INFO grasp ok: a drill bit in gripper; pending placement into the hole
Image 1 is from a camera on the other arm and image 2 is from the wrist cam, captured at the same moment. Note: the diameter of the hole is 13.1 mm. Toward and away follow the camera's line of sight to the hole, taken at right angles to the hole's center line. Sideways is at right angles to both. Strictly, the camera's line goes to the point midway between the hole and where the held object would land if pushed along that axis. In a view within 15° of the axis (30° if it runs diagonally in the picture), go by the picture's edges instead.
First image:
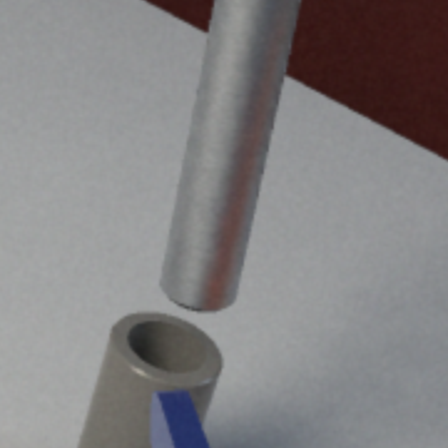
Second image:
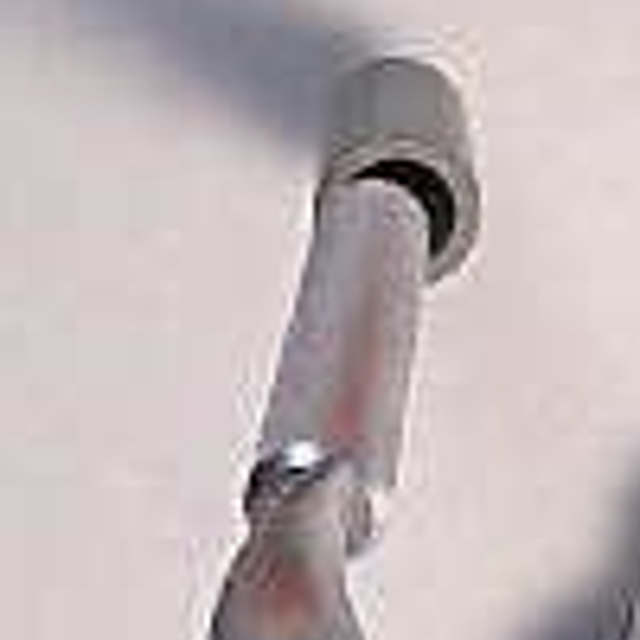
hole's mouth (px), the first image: [166, 346]
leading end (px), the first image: [196, 296]
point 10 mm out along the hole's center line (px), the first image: [182, 297]
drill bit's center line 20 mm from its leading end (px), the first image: [219, 185]
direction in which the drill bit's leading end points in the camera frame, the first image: [-0.10, 0.93, 0.36]
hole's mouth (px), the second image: [397, 214]
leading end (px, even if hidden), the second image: [373, 227]
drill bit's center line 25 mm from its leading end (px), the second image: [351, 337]
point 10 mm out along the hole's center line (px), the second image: [397, 243]
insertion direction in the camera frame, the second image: [0.07, -0.33, 0.94]
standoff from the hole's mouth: 9.5 mm
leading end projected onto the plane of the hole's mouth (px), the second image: [373, 200]
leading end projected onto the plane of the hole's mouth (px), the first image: [181, 342]
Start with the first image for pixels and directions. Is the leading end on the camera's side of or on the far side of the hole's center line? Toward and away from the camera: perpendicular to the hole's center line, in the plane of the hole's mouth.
far side
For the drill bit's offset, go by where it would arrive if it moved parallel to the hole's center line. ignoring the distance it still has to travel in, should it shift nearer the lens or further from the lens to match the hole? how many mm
nearer the lens, 2.3 mm
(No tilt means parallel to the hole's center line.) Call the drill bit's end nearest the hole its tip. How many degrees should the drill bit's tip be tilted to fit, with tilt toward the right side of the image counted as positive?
-5°
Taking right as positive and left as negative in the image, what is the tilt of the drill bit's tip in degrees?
5°
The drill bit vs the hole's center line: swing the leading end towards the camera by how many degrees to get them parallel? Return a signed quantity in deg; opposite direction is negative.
-6
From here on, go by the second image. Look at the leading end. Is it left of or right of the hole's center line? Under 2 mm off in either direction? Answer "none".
left
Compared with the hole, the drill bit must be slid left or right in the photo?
Right
